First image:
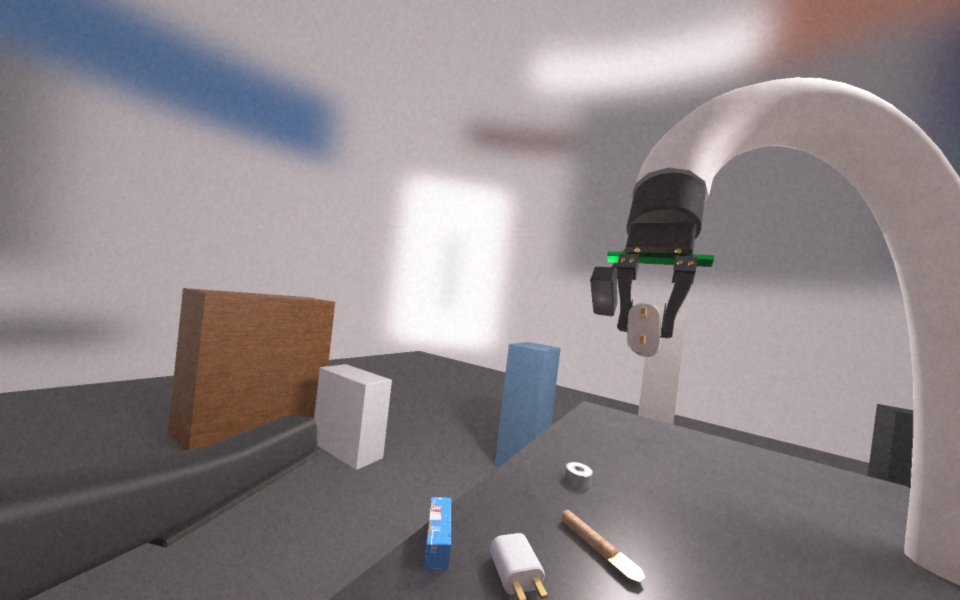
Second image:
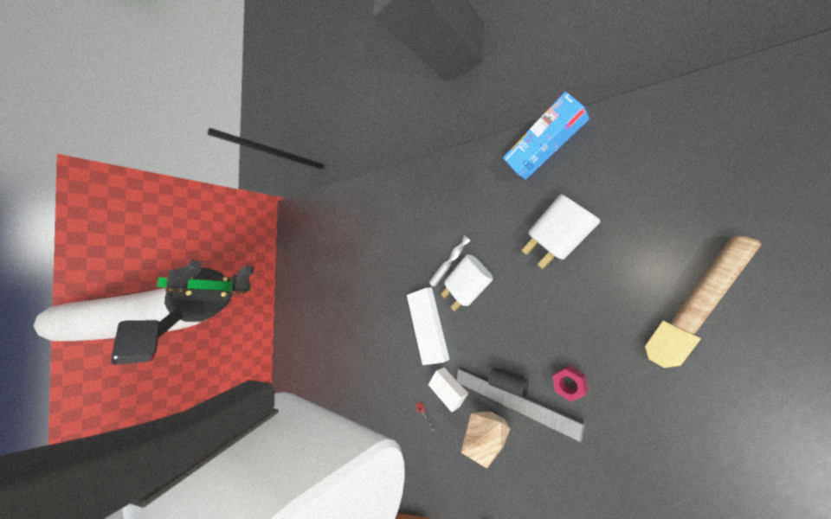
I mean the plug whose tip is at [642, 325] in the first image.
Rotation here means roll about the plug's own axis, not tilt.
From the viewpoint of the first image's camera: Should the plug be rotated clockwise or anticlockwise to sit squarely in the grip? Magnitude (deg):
5 degrees clockwise
